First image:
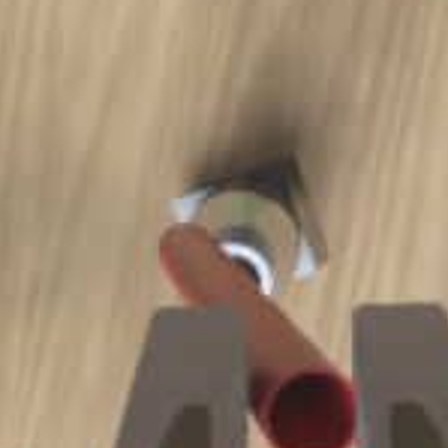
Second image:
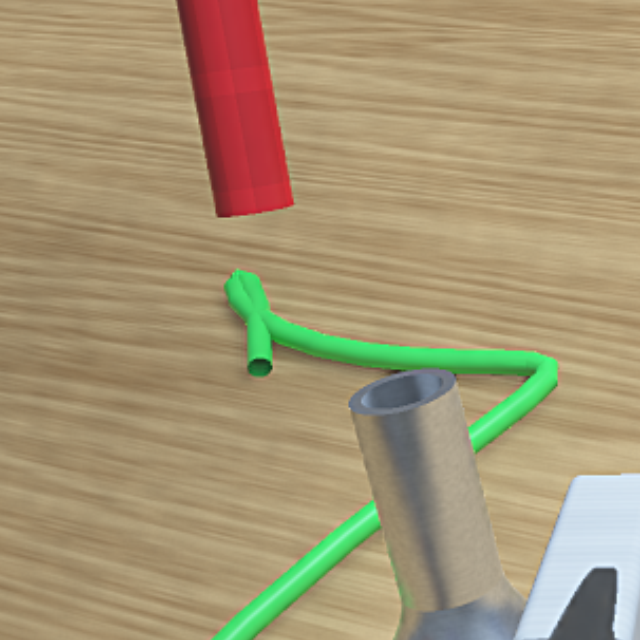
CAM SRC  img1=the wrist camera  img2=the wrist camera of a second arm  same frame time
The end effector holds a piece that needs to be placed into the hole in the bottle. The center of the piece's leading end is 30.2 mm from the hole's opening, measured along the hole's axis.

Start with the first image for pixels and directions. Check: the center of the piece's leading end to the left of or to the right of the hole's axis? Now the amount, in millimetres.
Left, 6.9 mm
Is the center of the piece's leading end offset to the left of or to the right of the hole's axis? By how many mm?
Left, 6.9 mm
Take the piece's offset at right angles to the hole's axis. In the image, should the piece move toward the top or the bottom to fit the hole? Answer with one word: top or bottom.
bottom
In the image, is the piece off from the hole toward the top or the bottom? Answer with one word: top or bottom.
top
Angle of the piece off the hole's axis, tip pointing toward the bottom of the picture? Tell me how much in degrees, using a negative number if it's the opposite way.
0
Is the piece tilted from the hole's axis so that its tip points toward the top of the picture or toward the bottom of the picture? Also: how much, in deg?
0 degrees
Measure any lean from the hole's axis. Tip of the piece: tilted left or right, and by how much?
Left by 10°
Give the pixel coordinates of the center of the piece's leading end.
(185,250)
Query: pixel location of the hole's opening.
(232,283)
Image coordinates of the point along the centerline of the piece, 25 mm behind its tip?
(201,271)
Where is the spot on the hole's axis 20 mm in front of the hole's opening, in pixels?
(227,300)
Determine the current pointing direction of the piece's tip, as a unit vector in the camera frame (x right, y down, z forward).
[-0.15, -0.02, 0.99]
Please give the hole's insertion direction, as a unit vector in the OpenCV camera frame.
[0.02, -0.02, 1.00]
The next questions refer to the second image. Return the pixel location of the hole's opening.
(402,391)
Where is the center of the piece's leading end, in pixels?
(255,210)
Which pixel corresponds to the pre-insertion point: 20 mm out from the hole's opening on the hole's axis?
(368,258)
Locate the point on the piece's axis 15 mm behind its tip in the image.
(234,97)
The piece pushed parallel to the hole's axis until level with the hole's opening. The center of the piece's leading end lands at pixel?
(313,417)
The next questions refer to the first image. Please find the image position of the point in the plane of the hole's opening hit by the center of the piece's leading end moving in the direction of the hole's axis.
(196,229)
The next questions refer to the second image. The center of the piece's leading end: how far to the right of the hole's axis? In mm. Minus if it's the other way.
-12.5
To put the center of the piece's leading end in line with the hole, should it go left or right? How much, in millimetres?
Right, 12.5 mm
